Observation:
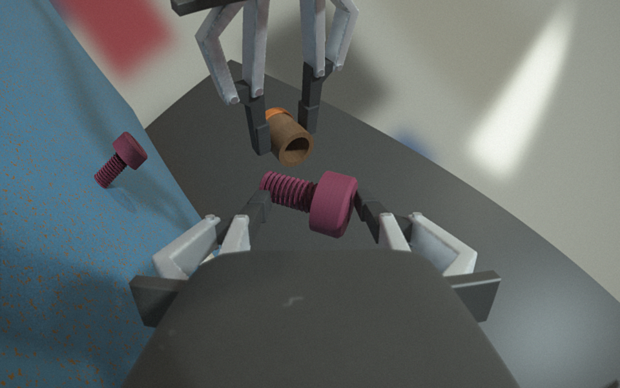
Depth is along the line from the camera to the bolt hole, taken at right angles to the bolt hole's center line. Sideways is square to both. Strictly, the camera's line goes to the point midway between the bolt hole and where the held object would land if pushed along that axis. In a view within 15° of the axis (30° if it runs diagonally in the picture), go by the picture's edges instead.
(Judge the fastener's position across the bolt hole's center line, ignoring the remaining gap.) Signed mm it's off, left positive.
30.9 mm

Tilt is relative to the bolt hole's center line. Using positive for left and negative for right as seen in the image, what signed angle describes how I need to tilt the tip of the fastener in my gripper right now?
-31°

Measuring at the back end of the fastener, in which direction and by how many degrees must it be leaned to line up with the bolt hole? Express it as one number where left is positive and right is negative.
+31°
